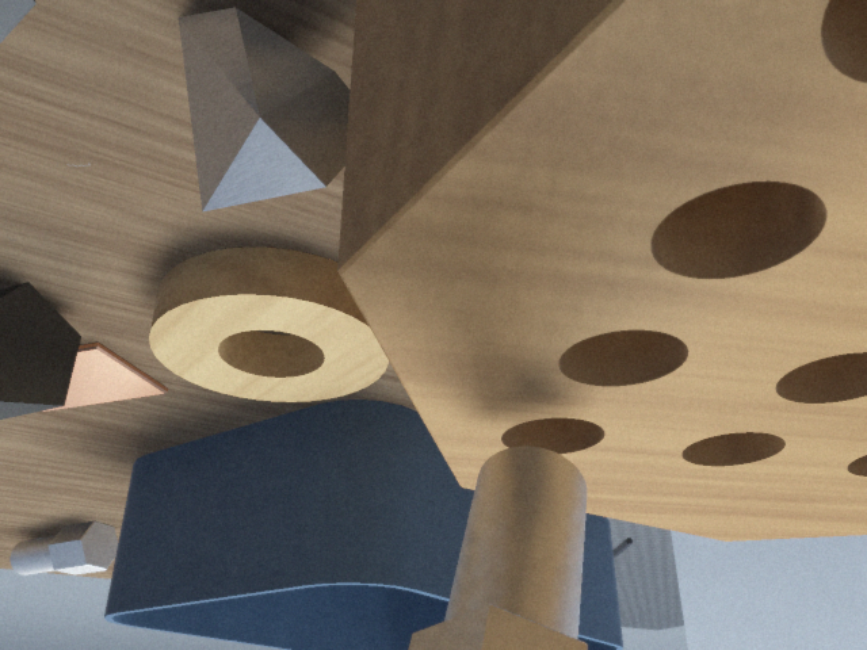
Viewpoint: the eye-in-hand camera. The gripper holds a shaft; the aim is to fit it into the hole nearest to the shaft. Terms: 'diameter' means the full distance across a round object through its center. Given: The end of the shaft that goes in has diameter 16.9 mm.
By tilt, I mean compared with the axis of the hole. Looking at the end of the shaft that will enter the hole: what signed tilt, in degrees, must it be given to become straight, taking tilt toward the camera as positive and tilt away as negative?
30°
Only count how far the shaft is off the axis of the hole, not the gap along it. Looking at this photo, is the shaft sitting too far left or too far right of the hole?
It's sitting too far left.
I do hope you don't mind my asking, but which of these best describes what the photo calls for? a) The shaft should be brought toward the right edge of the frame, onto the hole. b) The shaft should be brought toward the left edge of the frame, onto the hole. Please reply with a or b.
a
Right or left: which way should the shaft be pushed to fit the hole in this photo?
It should be pushed to the right.
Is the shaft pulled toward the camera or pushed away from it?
pulled
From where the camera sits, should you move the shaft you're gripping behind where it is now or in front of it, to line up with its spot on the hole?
Behind
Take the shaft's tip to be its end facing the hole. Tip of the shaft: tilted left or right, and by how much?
Right by 8°
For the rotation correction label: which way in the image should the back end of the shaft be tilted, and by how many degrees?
Right, 8°
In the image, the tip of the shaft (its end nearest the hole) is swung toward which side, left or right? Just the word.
right
